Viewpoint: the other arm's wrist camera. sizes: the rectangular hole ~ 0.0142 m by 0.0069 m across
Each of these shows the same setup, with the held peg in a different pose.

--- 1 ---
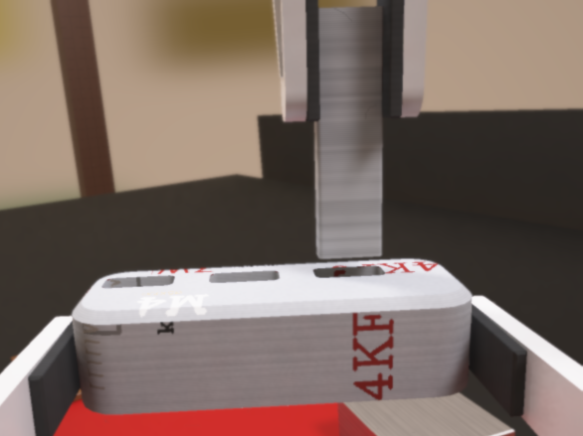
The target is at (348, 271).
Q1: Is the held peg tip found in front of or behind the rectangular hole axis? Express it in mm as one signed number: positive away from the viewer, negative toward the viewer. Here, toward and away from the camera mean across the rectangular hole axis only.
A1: 0.0
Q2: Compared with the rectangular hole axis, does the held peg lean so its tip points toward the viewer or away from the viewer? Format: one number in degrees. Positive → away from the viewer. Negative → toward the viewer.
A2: 0.0
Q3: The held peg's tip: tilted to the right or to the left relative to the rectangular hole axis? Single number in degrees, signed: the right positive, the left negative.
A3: 0.0
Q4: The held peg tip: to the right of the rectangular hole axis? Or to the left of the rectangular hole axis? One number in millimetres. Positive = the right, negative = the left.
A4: 0.0

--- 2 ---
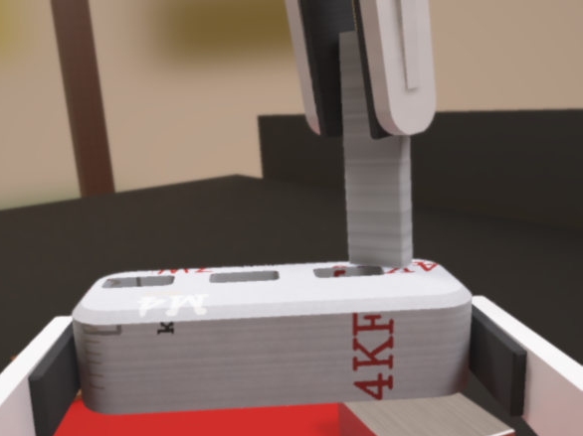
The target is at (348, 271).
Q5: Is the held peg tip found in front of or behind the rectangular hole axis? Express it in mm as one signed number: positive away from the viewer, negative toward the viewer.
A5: 4.9
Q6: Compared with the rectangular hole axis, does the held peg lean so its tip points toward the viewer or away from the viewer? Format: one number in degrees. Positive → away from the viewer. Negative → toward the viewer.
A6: -1.2
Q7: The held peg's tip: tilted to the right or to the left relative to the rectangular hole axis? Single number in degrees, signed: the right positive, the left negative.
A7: 2.3
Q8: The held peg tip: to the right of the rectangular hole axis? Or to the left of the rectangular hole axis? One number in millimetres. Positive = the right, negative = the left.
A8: 6.5

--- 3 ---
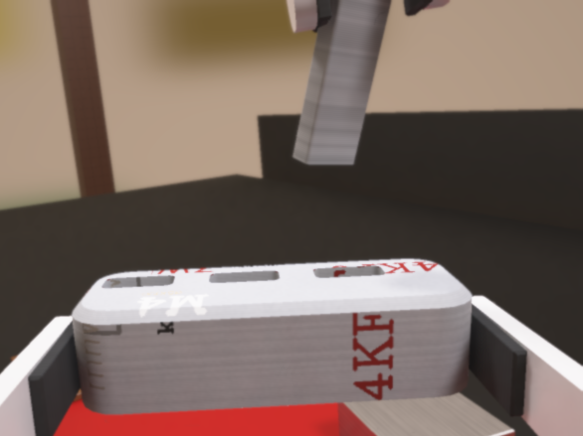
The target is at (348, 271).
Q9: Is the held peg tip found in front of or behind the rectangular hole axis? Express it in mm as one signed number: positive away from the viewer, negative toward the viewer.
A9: 3.5
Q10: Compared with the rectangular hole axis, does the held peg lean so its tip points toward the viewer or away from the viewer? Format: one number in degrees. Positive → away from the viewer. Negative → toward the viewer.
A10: 6.5
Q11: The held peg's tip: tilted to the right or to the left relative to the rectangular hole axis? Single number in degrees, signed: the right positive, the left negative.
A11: -12.8
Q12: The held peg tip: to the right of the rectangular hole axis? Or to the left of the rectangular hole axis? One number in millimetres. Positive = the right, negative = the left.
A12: -4.8

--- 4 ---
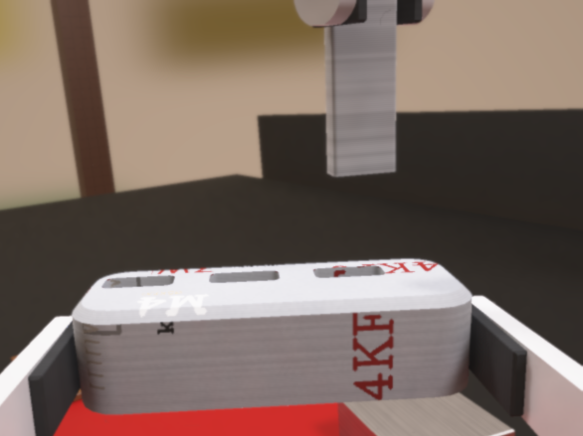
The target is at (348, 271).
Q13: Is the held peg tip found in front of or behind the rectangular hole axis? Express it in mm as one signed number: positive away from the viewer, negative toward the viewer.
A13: 0.0
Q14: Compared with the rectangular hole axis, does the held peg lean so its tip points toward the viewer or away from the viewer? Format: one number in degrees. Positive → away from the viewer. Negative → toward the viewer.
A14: 2.4
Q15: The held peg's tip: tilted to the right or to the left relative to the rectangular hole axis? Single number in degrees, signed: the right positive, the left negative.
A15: 0.4
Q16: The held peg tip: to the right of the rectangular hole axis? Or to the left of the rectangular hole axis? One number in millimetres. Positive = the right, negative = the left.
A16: 2.5
